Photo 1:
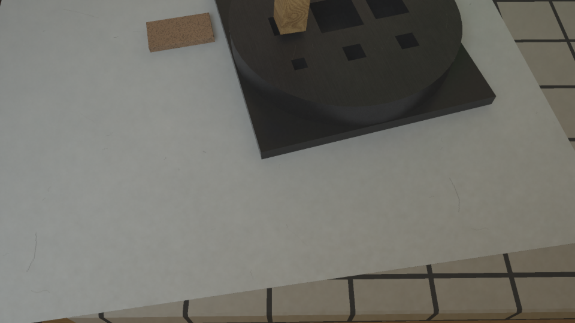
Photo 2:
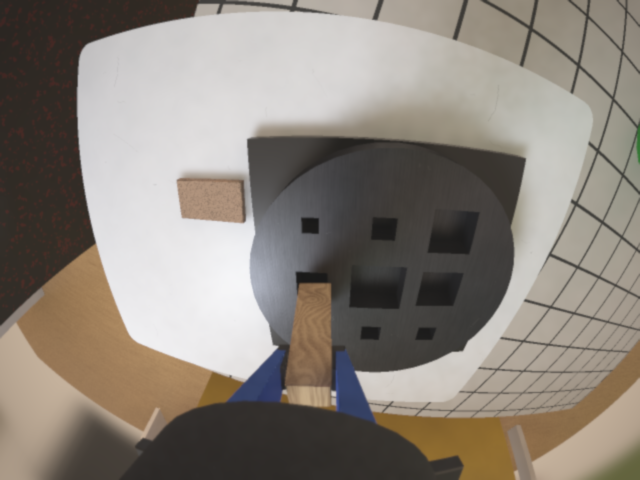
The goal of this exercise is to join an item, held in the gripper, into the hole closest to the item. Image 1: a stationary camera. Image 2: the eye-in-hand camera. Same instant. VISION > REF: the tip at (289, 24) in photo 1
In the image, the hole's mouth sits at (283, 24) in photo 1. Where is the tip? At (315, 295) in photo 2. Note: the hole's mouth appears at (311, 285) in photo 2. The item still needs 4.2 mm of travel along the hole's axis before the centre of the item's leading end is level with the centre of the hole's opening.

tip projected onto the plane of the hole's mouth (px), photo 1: (289, 28)
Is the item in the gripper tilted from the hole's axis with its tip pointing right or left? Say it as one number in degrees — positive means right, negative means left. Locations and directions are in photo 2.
-5
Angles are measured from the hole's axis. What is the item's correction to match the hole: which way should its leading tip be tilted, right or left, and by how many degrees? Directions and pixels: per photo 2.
Right, 5 degrees
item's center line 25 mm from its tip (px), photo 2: (314, 317)
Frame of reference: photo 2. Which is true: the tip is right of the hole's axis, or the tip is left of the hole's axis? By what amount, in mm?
right, 4.6 mm
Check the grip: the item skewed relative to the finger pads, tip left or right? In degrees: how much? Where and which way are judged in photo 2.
0°
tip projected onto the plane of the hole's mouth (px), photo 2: (316, 291)
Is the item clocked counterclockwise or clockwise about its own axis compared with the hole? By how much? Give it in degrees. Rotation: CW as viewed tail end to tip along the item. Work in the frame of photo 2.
counterclockwise, 1°
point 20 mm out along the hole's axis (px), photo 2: (307, 302)
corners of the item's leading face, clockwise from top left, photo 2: (300, 283), (329, 283), (329, 305), (302, 305)
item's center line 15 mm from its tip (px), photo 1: (290, 10)
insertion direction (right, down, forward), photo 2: [0.08, -0.45, 0.89]
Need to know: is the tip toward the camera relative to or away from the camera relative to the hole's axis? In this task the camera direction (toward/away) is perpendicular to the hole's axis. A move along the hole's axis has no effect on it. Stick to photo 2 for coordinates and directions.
away
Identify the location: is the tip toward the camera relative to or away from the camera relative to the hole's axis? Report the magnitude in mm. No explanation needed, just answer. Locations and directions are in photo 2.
away, 5.4 mm
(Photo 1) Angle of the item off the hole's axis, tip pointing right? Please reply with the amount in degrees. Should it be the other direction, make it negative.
-5
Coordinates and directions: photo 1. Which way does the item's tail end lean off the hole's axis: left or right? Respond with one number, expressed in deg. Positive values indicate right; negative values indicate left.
5
